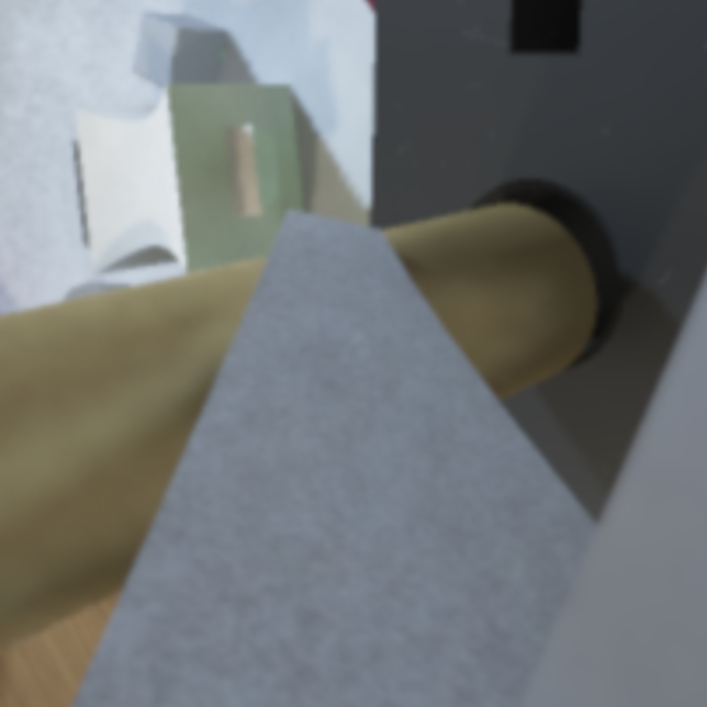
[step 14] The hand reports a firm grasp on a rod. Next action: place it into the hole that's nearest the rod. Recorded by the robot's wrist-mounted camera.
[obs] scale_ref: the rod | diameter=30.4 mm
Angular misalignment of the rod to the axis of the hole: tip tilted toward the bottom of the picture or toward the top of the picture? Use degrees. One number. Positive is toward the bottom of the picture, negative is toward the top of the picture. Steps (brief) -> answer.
Tip at (512, 292)
50 mm back along its center line: (325, 358)
If it were straight, that would be at (311, 346)
The difference has a component of 14.9 px toward the bottom of the picture
At about 7.46 px/mm, that's 14.9 / 7.46 = 2.0 mm
Its rear end leans asin(2.0 / 50) = 2° that way, so its tip points toward the top of the picture
Answer: -2
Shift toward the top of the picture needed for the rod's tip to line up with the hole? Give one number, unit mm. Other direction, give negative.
2.0
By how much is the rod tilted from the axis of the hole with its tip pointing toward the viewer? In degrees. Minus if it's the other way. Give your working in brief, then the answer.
Tip at (512, 292)
50 mm back along its center line: (325, 358)
If it were straight, that would be at (311, 346)
The difference has a component of 10.2 px toward the viewer
At about 5.15 px/mm, that's 10.2 / 5.15 = 2.0 mm
Its rear end leans asin(2.0 / 50) = 2° that way, so its tip points away from the viewer
Answer: -2
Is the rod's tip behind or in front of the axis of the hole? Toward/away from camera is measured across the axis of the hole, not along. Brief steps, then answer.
Tip at (512, 292), hole at (533, 275)
Gap along the axis ≈ 11.3 mm
Pushed straight in, it lands at (547, 282)
Its miss has a component of 11.0 px toward the viewer
Scale that way ≈ 4.76 px/mm
Offset = 11.0 / 4.76 = 2.3 mm
Answer: in front
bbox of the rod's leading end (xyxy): [439, 204, 595, 378]
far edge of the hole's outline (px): (466, 293)
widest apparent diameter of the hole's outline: 174 px
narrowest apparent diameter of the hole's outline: 147 px
